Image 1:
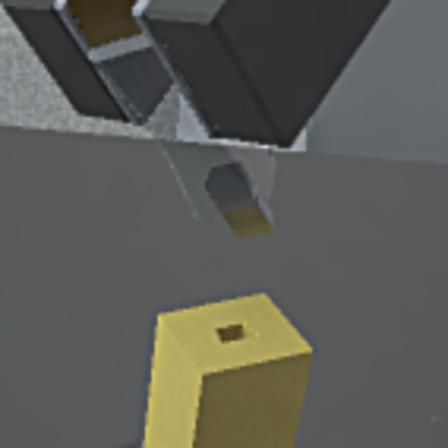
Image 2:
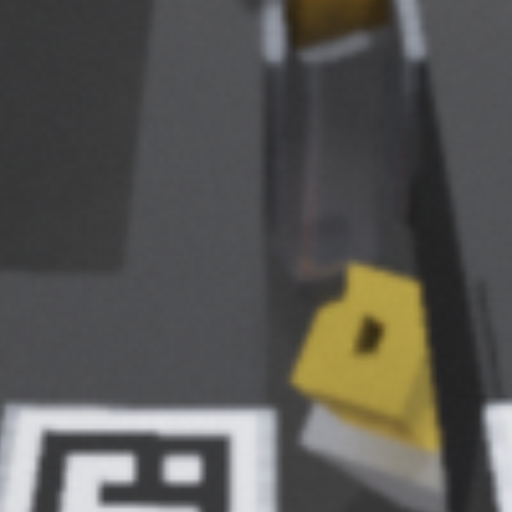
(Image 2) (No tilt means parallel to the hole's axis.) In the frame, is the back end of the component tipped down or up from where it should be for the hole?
up
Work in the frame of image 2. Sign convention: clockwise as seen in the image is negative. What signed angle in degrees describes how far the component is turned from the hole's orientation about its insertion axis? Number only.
-37
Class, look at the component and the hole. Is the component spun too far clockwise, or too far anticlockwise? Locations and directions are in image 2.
clockwise
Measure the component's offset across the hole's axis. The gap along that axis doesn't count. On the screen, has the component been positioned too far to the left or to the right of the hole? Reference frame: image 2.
It has been positioned too far to the left.
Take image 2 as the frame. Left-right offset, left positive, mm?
1.5 mm
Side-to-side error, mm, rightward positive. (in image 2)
-1.5 mm
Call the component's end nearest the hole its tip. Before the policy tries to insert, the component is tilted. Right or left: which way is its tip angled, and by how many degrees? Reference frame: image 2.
Left, 13 degrees
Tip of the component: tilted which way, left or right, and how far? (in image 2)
13° to the left
